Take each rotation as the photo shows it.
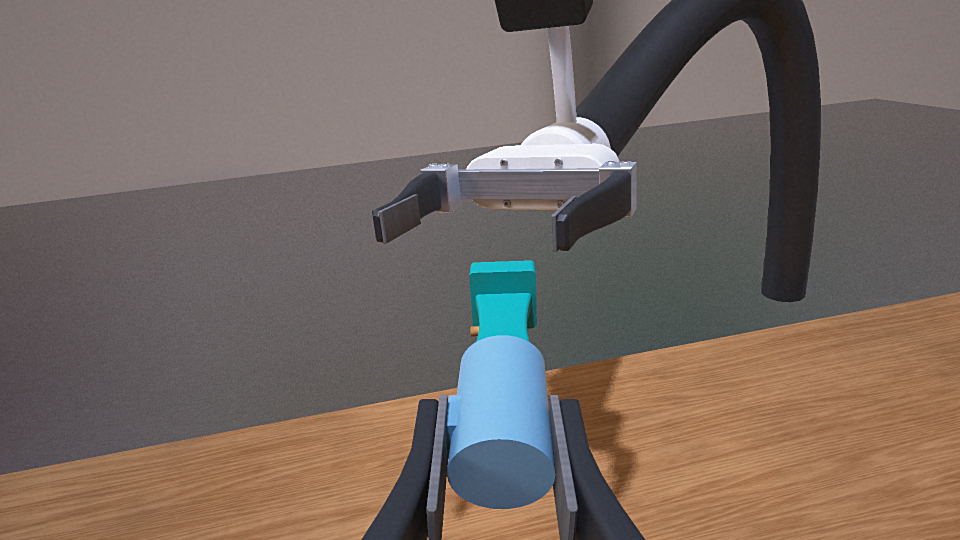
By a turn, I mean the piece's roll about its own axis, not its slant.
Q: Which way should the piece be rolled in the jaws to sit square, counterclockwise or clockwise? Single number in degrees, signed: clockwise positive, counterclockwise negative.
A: 3

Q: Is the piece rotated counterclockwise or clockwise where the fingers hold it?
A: counterclockwise
